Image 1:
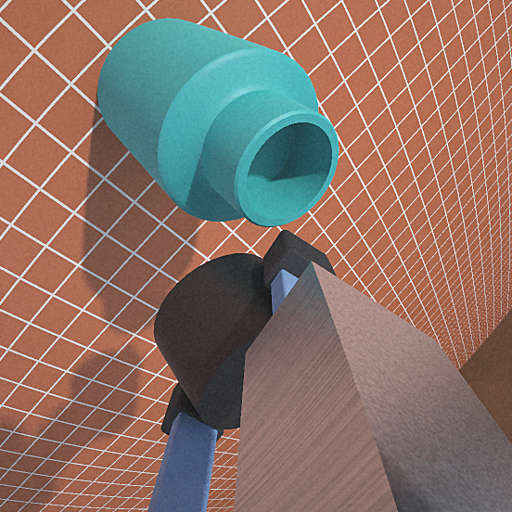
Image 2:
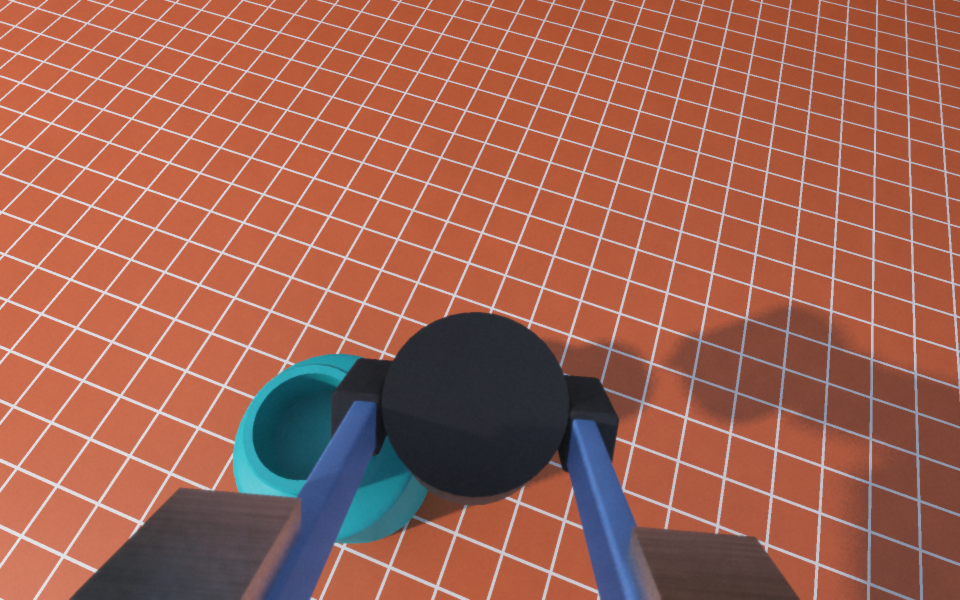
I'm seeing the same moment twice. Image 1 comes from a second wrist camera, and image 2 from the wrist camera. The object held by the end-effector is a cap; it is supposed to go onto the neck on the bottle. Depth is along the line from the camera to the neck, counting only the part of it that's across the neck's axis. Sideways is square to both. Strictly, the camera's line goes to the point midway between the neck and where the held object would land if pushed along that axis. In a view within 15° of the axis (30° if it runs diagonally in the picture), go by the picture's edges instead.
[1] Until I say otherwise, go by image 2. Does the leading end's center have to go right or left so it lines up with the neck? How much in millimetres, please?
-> 39 mm left

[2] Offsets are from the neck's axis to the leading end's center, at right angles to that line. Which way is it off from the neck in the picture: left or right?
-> Right

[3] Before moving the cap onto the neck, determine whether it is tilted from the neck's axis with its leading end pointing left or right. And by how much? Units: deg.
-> 0°

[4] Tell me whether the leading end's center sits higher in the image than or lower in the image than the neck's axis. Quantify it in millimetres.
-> 0 mm

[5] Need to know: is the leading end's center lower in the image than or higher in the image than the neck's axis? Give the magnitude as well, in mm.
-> 0 mm

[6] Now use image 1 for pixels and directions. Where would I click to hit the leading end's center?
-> [217, 311]

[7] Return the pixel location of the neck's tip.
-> [291, 172]

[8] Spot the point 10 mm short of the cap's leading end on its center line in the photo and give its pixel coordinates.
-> [238, 337]

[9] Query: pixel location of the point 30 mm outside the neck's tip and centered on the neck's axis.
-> [384, 240]

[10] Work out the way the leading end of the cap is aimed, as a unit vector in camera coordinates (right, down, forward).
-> [-0.52, -0.53, 0.67]

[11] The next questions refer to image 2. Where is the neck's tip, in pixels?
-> [307, 424]

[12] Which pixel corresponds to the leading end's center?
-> [473, 423]

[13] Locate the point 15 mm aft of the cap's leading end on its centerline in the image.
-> [474, 408]

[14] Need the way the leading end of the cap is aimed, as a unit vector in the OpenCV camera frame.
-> [-0.03, 0.43, 0.90]

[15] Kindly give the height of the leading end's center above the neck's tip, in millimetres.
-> 2

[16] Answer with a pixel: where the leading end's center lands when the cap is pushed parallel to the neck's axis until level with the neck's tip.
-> [473, 425]

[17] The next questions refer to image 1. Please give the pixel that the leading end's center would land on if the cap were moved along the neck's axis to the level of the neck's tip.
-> [213, 305]
